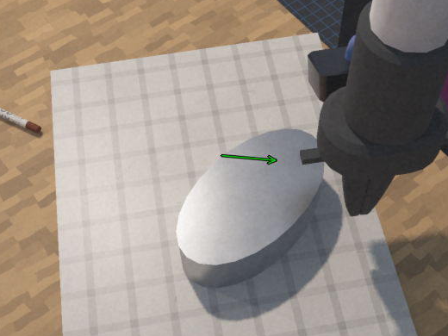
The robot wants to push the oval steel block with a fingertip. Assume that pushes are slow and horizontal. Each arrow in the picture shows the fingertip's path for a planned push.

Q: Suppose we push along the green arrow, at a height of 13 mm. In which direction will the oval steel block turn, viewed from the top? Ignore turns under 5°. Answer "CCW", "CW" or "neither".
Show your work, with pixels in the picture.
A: The push goes from [221, 155] to [275, 160].
In the picture, it goes mostly right.
The center of mass is at [252, 206]. Projected to the push's height, it's at [252, 211].
The push's line passes above the center of mass.
Pushing right, above the center of mass, turns it clockwise.
Answer: CW
